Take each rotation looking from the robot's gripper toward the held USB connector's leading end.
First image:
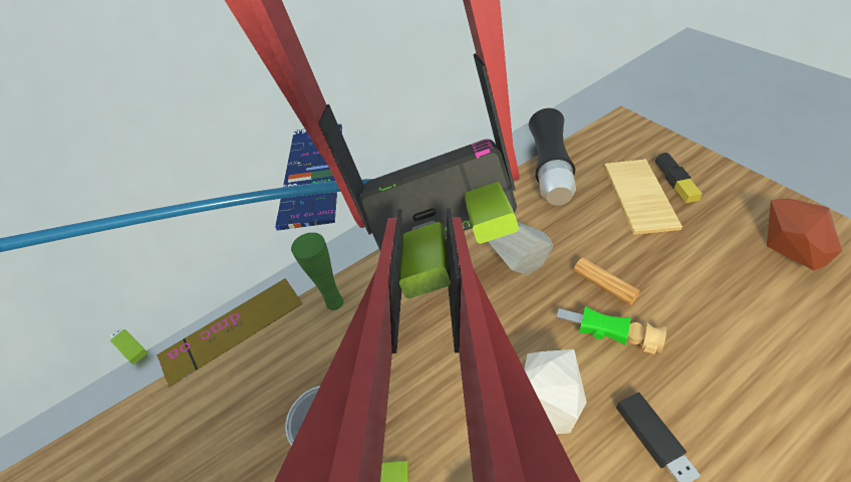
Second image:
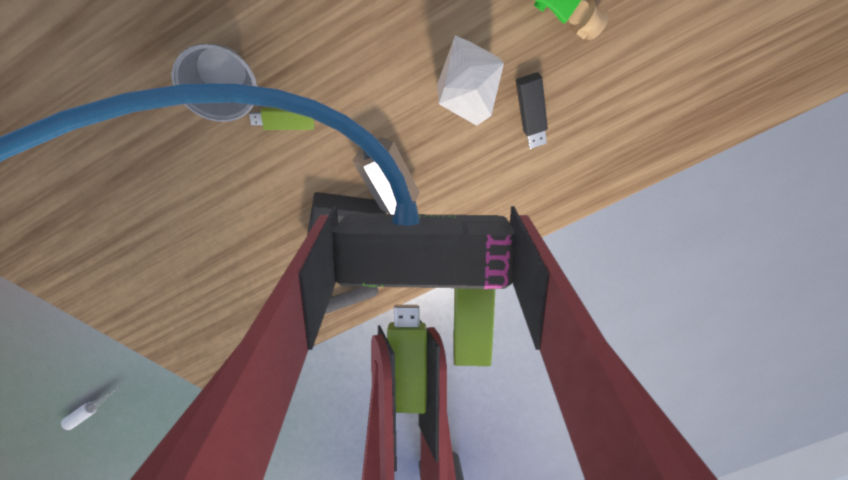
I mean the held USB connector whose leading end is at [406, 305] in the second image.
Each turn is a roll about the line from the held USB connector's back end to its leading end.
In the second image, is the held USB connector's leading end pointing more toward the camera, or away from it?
Toward
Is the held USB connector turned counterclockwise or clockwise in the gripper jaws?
Counterclockwise
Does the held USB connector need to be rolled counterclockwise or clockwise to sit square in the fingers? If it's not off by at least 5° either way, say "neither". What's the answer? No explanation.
Clockwise
